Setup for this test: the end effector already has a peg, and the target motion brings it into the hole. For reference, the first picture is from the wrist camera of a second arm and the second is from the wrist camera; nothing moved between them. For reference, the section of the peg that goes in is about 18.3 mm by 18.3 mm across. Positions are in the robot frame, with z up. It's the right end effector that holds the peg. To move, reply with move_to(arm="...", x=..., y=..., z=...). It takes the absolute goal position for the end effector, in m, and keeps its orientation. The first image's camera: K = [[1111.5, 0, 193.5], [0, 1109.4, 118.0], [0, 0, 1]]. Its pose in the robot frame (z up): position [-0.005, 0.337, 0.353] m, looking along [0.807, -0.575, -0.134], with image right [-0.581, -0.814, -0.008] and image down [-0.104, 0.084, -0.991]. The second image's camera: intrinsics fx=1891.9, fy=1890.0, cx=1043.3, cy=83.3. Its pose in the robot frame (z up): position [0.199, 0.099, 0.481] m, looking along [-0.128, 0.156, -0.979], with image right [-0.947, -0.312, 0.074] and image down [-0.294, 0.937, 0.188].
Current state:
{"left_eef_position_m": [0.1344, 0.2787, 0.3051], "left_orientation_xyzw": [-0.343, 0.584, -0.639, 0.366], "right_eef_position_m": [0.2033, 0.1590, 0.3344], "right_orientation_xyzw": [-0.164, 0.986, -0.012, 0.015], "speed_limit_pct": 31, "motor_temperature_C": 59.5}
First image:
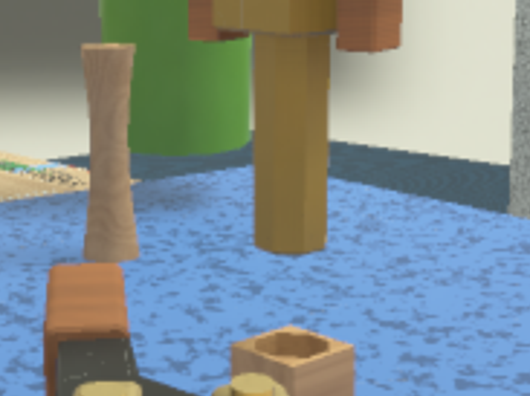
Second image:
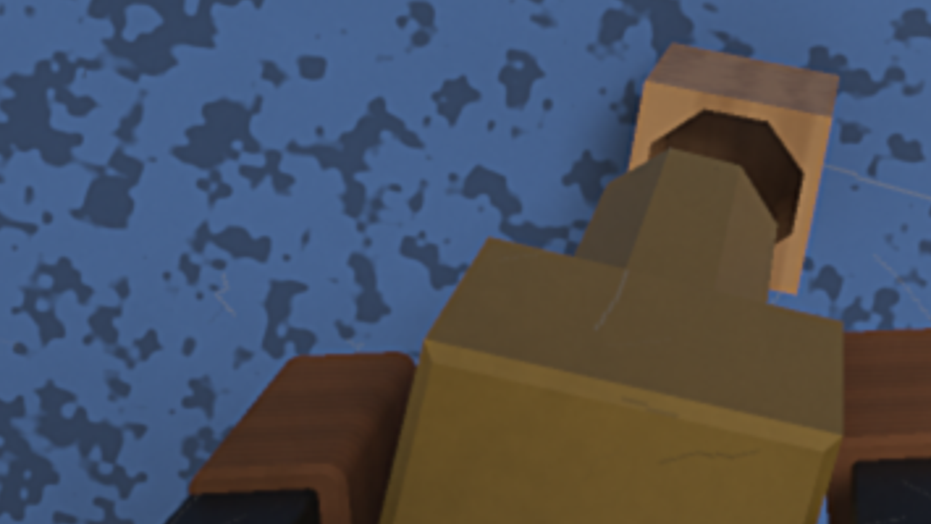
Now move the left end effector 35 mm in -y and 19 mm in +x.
move_to(arm="left", x=0.1534, y=0.2437, z=0.3051)

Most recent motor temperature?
59.5 C
